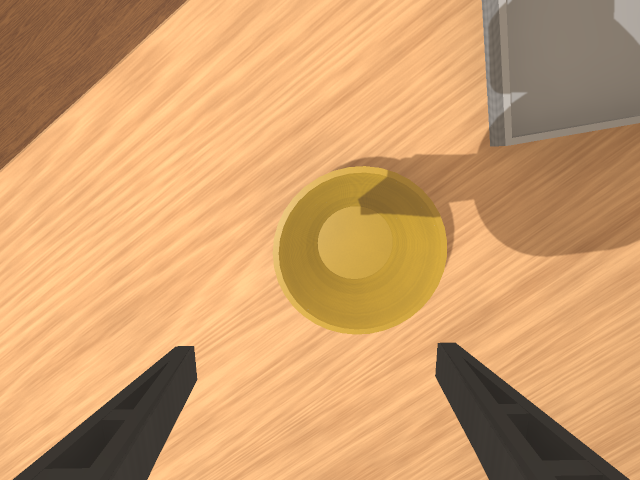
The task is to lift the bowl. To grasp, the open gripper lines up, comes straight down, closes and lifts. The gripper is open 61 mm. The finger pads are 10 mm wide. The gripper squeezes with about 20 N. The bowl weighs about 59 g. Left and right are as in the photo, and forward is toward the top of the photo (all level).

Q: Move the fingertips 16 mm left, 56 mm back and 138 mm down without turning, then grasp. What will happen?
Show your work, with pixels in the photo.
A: Open fingertips: [244, 321] and [338, 320]
Their height above the table: 19 mm
Way in: a finger hits the bowl at [339, 332].
Answer: A finger hits the bowl on the way in.
